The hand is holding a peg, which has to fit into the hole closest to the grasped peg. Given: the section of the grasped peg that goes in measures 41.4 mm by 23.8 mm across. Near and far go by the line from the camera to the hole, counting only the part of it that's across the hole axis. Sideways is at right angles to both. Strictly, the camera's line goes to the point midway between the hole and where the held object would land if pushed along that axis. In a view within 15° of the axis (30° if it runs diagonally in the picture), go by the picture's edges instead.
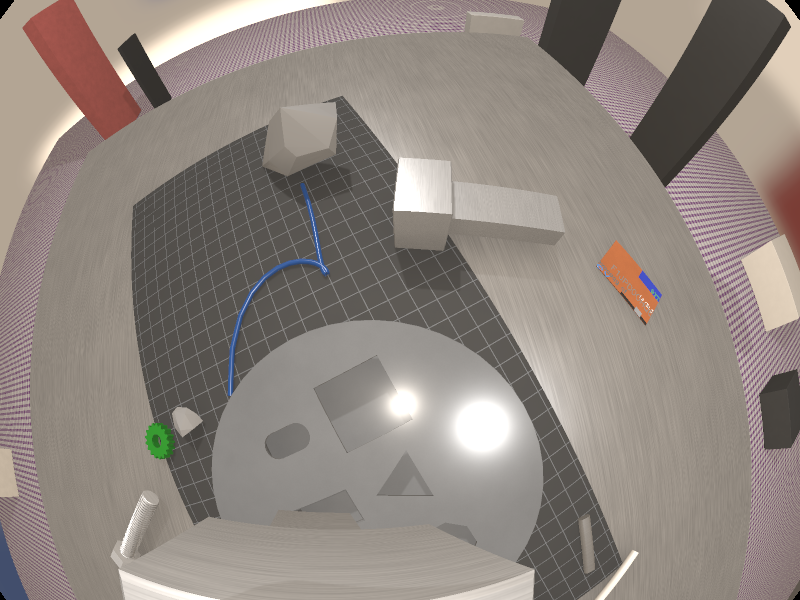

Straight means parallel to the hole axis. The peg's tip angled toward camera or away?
away
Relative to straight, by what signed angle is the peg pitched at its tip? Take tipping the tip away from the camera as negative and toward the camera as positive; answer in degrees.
-16.5°
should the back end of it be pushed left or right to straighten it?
left
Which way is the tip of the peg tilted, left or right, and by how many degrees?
Left, 9.3 degrees
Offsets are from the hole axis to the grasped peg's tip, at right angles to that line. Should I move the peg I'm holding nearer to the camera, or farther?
I should move it farther.
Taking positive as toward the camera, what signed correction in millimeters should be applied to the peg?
-4.9 mm
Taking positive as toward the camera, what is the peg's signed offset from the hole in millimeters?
+4.9 mm
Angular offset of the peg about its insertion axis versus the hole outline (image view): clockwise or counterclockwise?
clockwise
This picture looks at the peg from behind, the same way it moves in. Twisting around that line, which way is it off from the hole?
Clockwise.
